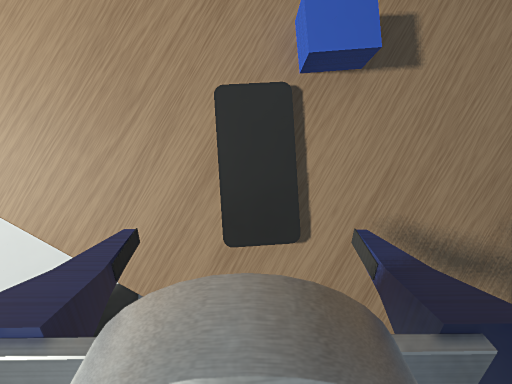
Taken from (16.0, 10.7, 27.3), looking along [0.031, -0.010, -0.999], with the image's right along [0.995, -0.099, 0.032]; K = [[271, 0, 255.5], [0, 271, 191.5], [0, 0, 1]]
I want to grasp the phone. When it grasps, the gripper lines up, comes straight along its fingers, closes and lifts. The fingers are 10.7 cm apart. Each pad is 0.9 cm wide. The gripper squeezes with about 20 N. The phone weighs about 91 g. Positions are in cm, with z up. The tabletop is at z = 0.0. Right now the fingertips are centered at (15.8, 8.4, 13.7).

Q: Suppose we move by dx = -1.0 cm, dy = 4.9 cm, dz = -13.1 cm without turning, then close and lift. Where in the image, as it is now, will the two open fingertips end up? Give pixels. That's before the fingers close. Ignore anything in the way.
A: (177, 163) and (286, 165)

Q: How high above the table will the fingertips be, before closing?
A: 0.6 cm

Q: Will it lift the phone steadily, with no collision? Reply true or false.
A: false
